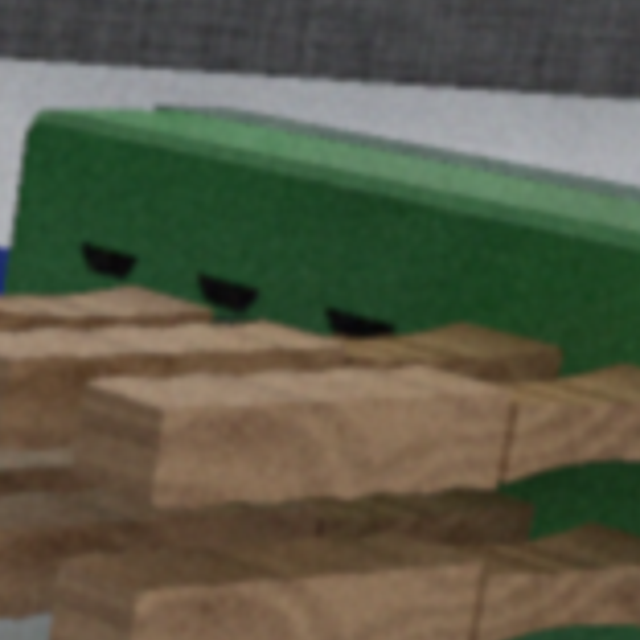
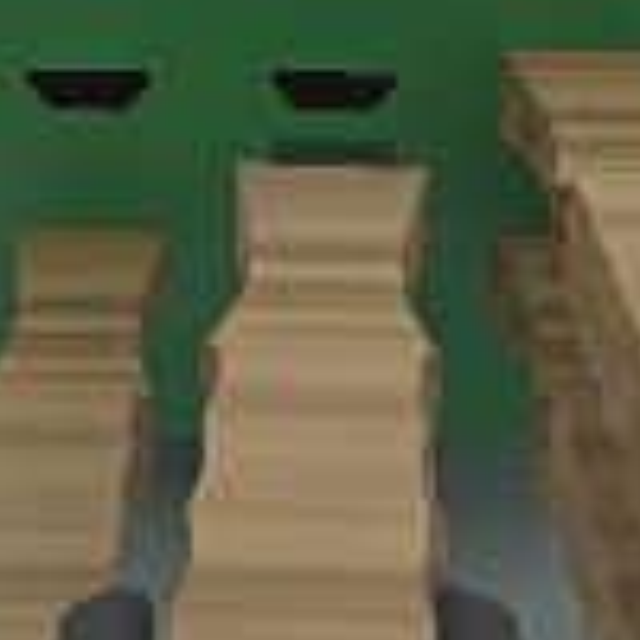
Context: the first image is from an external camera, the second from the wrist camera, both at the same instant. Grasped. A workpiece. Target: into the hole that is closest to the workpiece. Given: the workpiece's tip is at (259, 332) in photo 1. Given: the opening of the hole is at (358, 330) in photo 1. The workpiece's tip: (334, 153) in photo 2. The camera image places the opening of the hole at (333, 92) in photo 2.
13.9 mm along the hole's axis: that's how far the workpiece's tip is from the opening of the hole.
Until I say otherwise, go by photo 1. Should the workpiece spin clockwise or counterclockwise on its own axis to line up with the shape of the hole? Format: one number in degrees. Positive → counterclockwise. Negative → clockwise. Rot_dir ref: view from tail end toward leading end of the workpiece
0

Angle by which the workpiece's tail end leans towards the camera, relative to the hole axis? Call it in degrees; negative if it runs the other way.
-3

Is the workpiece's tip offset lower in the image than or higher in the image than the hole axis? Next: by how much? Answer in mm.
0 mm

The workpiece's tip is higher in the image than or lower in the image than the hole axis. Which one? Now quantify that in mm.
0 mm

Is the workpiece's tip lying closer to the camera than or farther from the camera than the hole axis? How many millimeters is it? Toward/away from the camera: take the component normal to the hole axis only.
0 mm

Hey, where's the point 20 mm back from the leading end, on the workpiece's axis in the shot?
(109, 331)

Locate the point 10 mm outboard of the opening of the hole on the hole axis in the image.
(290, 332)

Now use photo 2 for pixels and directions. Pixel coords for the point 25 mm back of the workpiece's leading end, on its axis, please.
(325, 289)

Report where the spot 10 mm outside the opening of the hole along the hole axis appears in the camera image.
(338, 135)

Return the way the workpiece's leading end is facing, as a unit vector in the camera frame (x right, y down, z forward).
[0.09, -0.36, 0.93]

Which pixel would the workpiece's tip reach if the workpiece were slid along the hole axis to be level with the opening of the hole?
(327, 92)

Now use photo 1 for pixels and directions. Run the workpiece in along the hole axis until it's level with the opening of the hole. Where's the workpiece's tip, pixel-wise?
(355, 329)
